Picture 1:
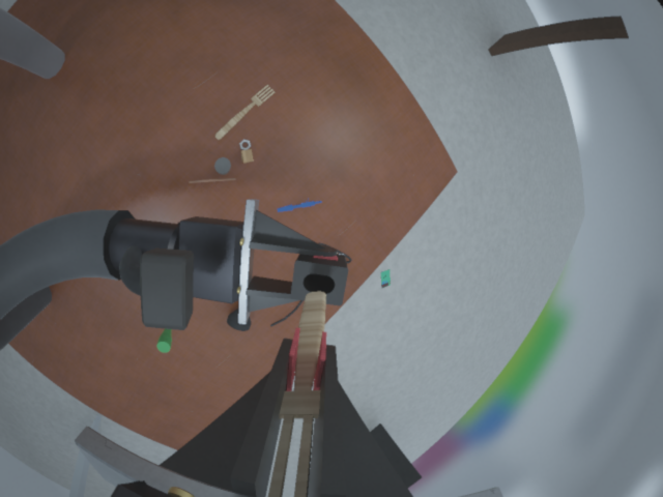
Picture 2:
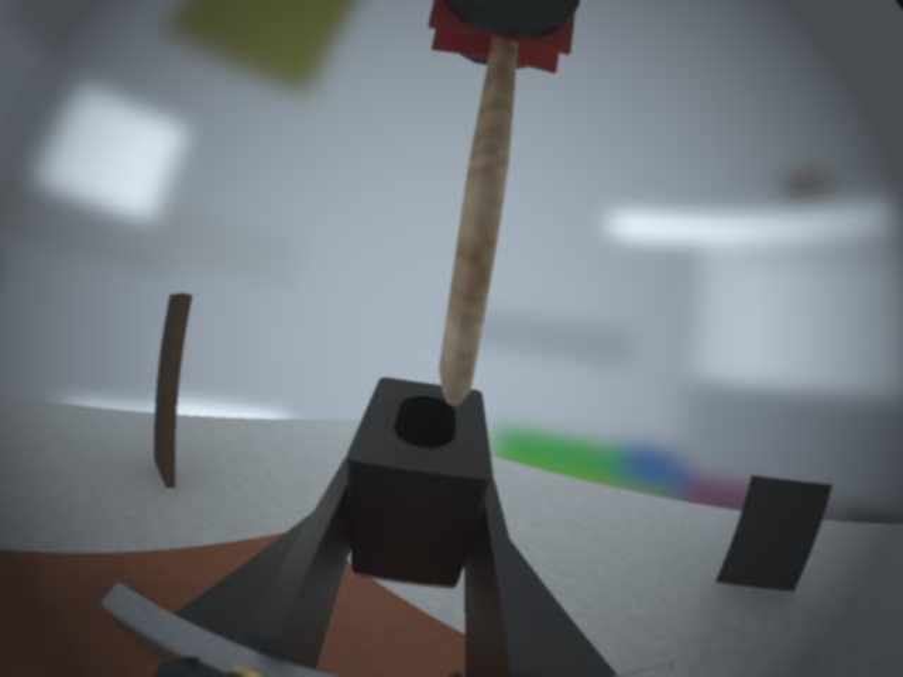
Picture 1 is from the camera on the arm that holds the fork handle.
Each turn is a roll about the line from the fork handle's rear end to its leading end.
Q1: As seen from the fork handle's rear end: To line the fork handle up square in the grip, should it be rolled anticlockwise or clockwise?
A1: Clockwise
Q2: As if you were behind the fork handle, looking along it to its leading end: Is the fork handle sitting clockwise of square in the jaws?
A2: No
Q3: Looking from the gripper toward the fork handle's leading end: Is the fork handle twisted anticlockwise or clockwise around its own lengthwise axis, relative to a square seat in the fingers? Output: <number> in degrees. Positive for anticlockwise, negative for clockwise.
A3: 14
